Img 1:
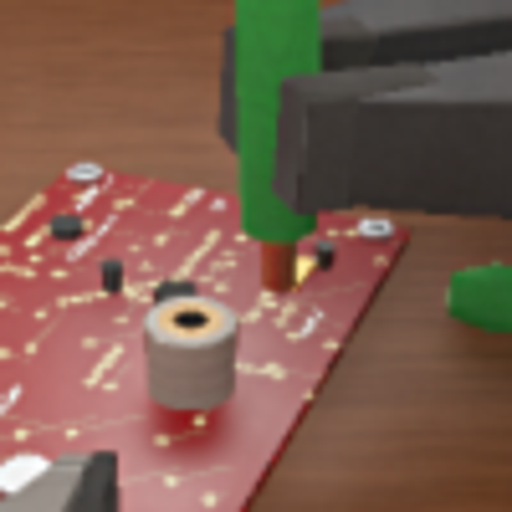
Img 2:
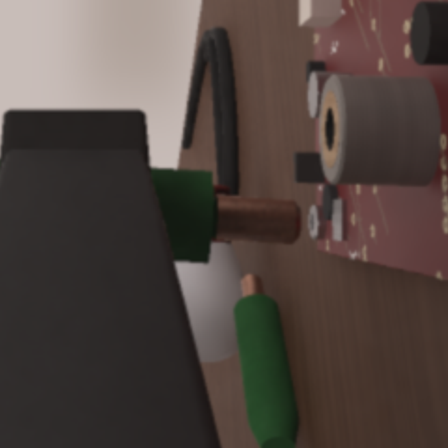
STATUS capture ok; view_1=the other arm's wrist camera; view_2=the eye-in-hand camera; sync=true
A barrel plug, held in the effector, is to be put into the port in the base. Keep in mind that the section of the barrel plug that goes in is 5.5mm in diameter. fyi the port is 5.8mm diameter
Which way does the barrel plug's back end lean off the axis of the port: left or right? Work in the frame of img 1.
Left

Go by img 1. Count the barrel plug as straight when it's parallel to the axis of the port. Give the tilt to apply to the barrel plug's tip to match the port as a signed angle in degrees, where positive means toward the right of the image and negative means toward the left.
-3°

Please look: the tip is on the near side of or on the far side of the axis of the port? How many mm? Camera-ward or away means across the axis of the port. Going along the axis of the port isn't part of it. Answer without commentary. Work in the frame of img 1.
Far side, 1.3 mm

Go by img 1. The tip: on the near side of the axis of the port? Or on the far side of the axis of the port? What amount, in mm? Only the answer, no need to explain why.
Far side, 1.3 mm

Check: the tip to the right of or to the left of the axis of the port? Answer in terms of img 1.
Right

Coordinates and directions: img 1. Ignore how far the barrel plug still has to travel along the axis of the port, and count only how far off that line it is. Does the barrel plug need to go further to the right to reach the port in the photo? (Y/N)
N

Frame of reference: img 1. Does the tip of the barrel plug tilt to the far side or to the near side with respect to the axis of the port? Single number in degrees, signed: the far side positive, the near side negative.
1

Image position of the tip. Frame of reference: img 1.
(279, 287)

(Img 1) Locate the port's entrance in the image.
(190, 319)

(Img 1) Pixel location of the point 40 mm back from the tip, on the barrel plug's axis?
(277, 34)

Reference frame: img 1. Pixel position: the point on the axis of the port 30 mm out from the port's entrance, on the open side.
(191, 138)

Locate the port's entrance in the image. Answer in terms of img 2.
(330, 129)

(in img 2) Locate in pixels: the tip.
(299, 222)

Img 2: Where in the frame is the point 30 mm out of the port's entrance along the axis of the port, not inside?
(102, 123)

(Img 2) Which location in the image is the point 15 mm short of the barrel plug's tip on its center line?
(177, 214)

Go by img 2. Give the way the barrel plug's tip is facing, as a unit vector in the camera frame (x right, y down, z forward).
[1.00, 0.05, -0.08]

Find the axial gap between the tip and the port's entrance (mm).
5.3 mm

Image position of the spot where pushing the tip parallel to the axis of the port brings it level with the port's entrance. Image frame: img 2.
(342, 223)

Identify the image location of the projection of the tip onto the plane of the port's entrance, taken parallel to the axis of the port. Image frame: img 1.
(277, 317)

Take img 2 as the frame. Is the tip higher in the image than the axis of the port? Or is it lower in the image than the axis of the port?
Lower

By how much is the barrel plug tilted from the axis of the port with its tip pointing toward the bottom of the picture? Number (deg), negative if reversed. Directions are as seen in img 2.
2
